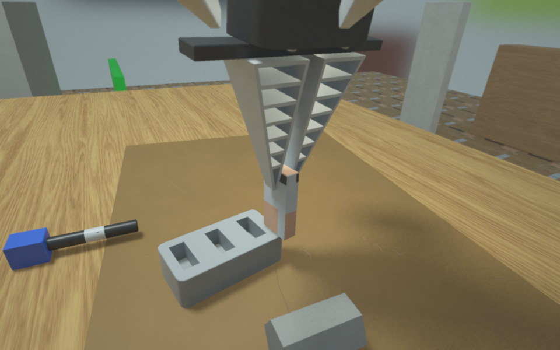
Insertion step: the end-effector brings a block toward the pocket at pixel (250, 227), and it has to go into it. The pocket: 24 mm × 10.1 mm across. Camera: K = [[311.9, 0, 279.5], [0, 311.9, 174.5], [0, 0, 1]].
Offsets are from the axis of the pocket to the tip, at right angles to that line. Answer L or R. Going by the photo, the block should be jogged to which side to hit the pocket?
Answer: L

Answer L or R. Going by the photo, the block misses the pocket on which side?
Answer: R

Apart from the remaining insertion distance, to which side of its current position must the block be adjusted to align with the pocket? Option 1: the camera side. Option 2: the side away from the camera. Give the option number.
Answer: 2

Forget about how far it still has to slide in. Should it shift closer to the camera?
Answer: No
